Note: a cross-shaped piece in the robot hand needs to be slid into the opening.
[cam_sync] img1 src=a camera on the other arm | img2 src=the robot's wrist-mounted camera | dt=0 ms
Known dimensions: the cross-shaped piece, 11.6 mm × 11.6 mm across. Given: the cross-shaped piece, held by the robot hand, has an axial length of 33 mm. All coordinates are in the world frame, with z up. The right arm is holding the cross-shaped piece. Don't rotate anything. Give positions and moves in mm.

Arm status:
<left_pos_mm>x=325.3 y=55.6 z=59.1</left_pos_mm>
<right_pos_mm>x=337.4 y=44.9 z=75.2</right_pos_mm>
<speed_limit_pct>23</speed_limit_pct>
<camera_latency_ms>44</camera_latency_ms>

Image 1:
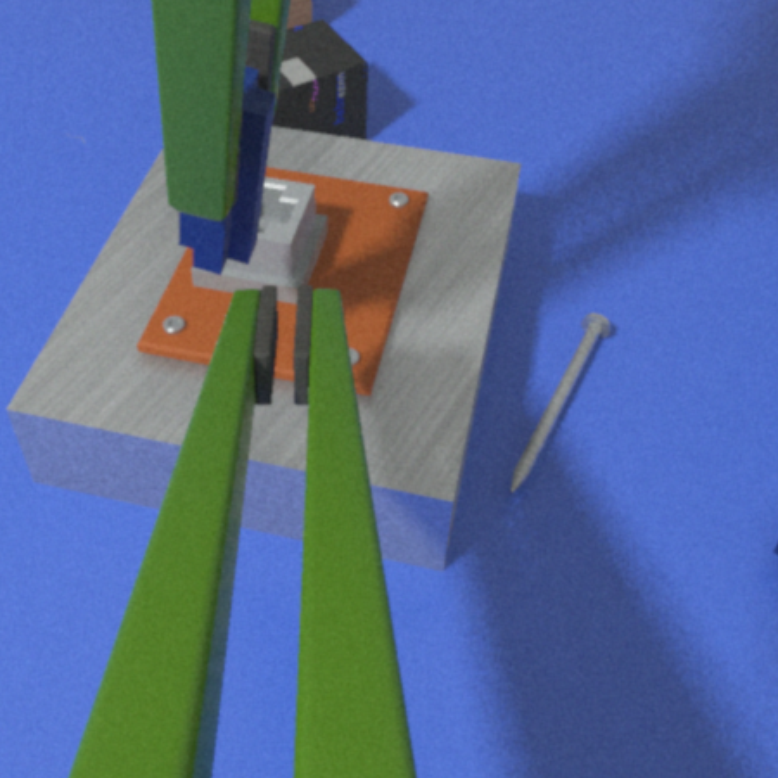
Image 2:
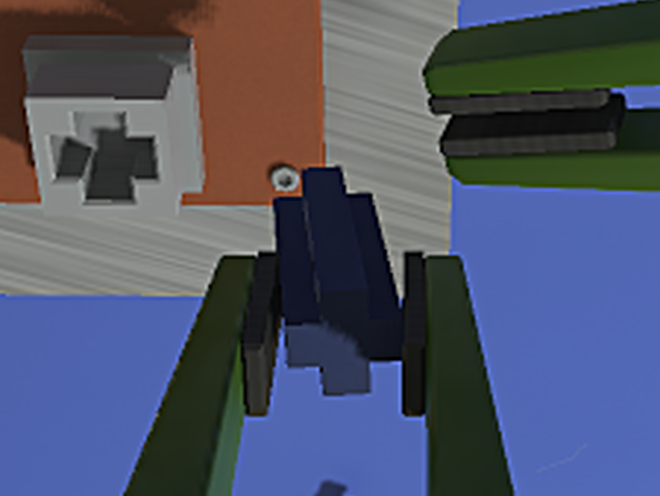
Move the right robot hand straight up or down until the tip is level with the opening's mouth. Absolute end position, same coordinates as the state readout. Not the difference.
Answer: x=337.4 y=44.9 z=58.3
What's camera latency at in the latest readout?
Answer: 44 ms
